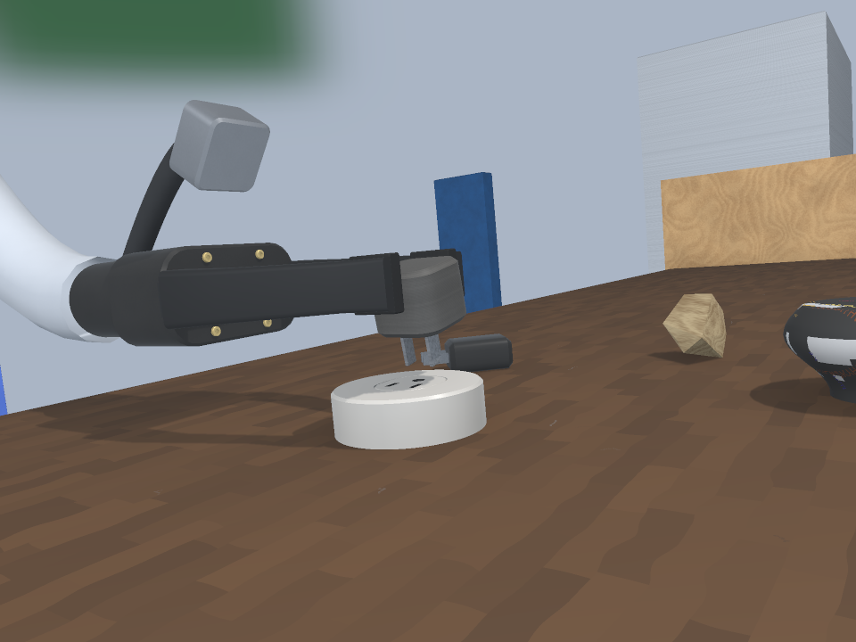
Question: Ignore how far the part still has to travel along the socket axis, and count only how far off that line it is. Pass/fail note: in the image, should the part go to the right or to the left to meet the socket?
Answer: To the left
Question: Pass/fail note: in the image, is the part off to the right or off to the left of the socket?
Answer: Off to the right
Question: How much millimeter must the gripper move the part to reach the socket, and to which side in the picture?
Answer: 9.0 mm to the left
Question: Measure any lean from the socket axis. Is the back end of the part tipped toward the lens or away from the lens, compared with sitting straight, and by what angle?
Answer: Toward the lens, 8°
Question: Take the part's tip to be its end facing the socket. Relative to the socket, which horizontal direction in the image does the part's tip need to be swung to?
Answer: Left
